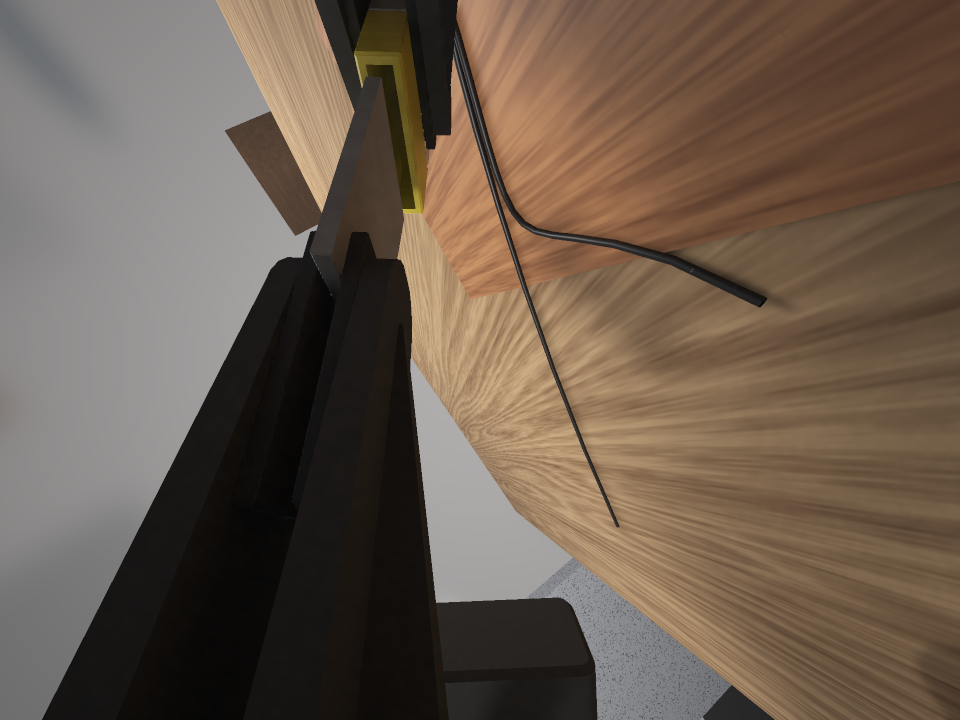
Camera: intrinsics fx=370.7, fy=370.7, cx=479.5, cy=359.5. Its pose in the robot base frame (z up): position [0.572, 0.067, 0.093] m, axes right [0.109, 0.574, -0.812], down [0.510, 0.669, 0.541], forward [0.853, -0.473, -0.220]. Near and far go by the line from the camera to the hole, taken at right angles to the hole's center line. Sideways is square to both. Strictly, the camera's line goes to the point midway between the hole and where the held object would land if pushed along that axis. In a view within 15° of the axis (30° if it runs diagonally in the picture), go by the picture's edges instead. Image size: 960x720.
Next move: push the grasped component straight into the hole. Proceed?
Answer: Not yet. Move the grasped component 0.7 mm right and 2.8 mm to the far side. Then push it straight in.
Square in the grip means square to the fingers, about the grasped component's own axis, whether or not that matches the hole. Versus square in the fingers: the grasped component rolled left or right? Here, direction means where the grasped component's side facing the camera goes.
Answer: right
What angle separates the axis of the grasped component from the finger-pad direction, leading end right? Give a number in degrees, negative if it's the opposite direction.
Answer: 2
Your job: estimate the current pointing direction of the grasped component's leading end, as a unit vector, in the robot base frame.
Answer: [-0.05, -0.80, -0.60]
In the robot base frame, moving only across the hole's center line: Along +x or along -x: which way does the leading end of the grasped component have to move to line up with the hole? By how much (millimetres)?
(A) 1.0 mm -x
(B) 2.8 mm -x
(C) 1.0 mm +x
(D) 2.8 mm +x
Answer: D
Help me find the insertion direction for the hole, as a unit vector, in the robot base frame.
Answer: [-0.05, -0.81, -0.58]
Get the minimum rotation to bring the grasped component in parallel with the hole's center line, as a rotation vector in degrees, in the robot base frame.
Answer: [-2, 0, 0]
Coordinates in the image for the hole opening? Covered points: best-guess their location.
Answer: (394, 149)
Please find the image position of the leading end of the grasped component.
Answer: (388, 159)
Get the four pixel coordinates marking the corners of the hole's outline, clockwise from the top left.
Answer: (365, 64), (392, 65), (415, 209), (396, 208)
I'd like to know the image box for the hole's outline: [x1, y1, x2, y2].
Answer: [365, 64, 415, 209]
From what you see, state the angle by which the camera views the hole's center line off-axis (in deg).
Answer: 34
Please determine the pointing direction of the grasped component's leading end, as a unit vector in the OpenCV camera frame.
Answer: [0.03, -0.89, 0.46]
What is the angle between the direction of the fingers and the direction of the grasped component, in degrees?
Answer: 2
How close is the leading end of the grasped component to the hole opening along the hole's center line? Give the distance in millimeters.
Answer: 7.2 mm
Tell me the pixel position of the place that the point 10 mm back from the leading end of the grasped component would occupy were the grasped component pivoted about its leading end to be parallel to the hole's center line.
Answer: (380, 201)
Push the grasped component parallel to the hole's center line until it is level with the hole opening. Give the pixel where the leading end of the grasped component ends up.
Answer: (393, 133)
